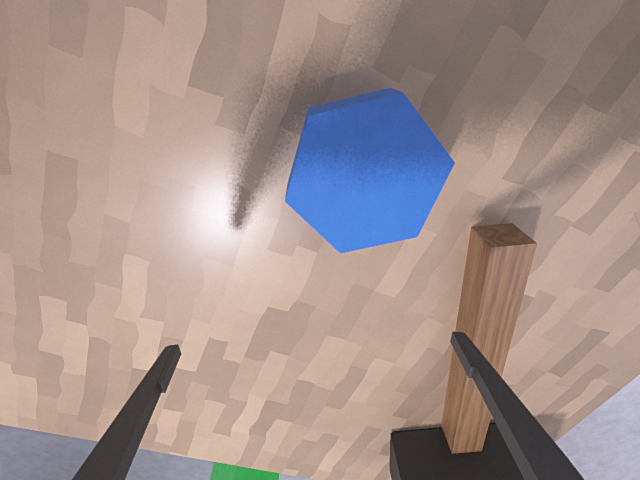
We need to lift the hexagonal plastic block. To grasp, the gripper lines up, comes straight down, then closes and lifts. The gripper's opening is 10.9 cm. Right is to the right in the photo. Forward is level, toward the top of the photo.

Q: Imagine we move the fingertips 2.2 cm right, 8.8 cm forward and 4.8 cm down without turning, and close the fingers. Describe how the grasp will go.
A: A finger catches its edge, and pushes it aside.
